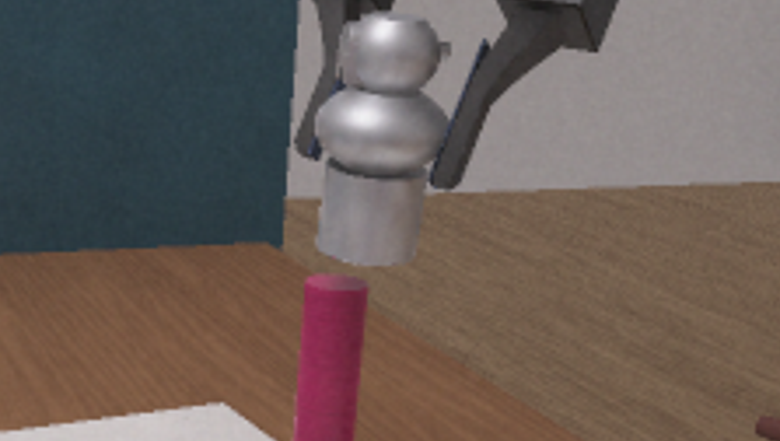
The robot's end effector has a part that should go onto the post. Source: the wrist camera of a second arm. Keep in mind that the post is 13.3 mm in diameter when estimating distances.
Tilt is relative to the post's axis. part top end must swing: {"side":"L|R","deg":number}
{"side":"L","deg":2}

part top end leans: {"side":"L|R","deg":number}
{"side":"R","deg":2}

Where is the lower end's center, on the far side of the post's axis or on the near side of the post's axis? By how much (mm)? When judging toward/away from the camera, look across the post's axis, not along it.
Unclear from this view: somewhere between 11.0 mm to the near side and 1.0 mm to the far side. A closer look or another angle would help.

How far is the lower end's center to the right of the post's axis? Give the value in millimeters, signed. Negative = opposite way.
+5.2

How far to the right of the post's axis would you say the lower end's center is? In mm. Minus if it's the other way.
+5.2

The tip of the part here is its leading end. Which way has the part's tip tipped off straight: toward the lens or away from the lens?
Away from the lens, by 4°.

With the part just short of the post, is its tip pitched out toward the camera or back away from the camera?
Back away from the camera

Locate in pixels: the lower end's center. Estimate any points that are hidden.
(365, 250)

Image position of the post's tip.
(337, 282)

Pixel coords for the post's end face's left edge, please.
(305, 279)

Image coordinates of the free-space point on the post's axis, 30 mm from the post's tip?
(349, 138)

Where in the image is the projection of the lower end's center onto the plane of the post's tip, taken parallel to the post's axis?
(362, 287)
